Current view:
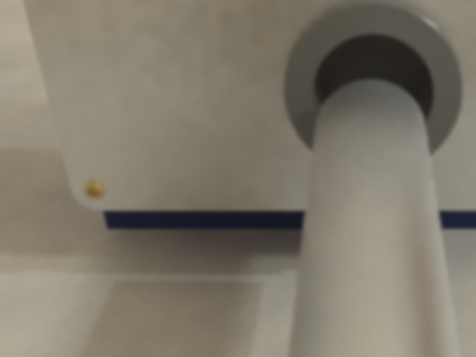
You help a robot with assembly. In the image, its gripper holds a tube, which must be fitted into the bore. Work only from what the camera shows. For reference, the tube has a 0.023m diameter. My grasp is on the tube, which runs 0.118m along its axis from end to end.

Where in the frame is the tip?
(370, 133)
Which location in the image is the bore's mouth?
(373, 95)
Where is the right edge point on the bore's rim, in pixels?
(433, 96)
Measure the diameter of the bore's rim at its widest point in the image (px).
121
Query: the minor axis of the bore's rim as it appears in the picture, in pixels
116
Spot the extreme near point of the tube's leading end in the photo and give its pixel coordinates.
(371, 79)
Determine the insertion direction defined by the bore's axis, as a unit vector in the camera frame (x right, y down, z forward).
[0.00, -0.60, 0.80]
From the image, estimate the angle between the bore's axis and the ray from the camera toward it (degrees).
21
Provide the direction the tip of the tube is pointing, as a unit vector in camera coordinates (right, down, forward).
[-0.01, -0.59, 0.80]
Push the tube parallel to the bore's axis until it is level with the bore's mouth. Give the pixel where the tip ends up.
(370, 127)
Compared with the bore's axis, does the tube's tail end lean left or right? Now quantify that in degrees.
1° right
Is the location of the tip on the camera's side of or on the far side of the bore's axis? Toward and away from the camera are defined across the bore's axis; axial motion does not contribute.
Far side
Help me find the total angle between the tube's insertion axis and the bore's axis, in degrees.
1
